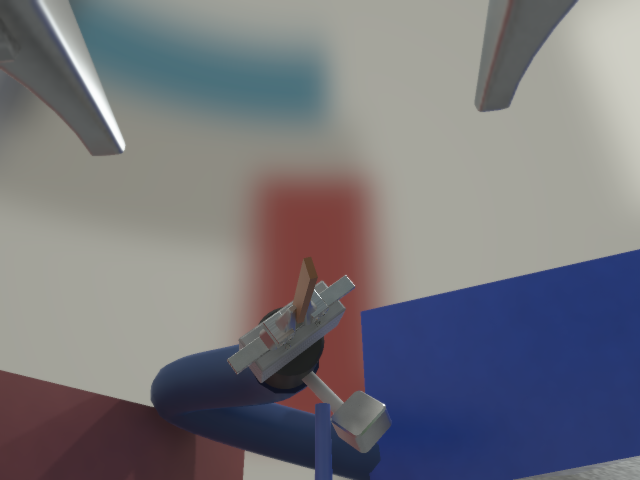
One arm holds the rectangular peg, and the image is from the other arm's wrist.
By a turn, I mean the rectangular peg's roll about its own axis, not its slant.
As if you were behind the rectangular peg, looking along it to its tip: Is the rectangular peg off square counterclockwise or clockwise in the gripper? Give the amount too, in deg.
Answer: counterclockwise, 21.2 degrees

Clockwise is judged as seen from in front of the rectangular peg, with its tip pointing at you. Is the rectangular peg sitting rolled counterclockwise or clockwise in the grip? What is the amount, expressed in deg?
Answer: clockwise, 21.2 degrees

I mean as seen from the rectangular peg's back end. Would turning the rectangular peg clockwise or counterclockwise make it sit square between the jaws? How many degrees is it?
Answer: clockwise, 21.2 degrees

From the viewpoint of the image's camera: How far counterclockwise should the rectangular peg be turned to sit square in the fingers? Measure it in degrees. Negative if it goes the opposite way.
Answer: 21.2
